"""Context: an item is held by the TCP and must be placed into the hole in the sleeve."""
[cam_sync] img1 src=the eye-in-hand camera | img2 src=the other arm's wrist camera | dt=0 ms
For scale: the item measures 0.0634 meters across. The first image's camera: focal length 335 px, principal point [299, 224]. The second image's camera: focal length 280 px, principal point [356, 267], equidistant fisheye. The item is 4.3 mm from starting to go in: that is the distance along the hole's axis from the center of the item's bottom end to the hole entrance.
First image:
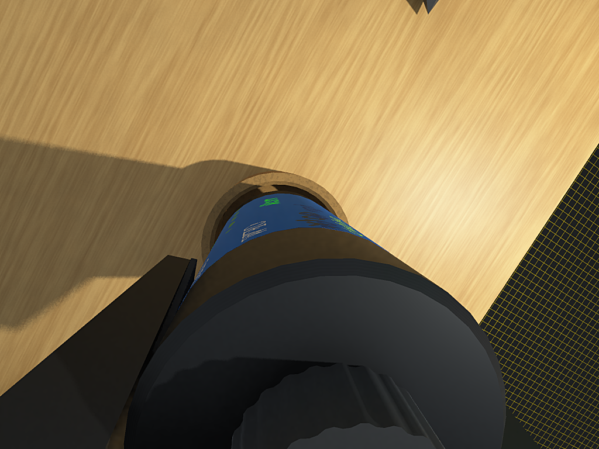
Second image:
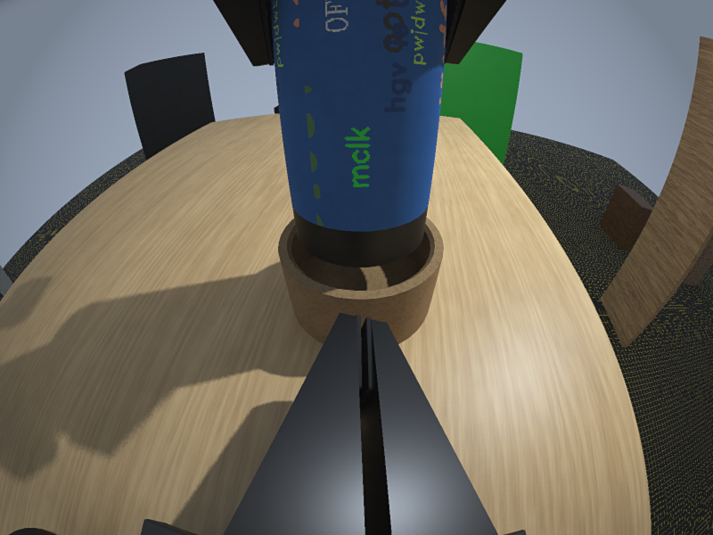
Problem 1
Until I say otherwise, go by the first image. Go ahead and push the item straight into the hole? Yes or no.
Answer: Yes. It's lined up and straight, so slide it straight in.
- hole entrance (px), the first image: [278, 248]
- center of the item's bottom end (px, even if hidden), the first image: [279, 248]
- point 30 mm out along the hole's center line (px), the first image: [282, 264]
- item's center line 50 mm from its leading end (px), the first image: [287, 278]
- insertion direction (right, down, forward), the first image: [-0.12, -0.18, 0.98]
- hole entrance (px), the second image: [360, 236]
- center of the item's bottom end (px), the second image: [360, 227]
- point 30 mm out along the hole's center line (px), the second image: [360, 182]
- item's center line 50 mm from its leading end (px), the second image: [359, 129]
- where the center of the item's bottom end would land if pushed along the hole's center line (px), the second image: [360, 234]
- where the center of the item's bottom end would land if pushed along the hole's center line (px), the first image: [279, 246]
